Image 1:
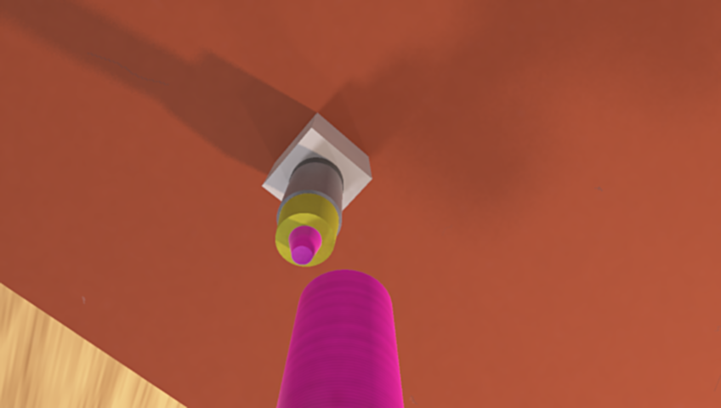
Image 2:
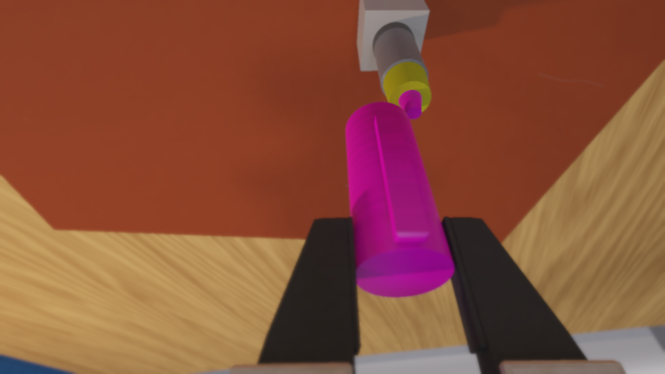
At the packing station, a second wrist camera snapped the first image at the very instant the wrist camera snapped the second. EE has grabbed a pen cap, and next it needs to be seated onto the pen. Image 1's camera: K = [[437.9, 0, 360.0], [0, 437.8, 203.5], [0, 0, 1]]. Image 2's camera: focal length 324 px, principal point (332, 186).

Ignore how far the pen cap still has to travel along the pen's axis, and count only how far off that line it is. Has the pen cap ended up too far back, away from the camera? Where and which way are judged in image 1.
Yes

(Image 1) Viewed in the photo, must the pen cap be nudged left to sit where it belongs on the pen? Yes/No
Yes

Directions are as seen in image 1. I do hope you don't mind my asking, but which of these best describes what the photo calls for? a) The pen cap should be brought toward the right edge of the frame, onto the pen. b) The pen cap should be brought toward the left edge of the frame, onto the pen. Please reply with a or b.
b

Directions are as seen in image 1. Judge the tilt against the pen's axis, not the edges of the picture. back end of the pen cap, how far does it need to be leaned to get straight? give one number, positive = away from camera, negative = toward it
-2°

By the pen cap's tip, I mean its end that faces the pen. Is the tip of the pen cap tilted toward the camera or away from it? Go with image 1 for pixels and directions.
toward
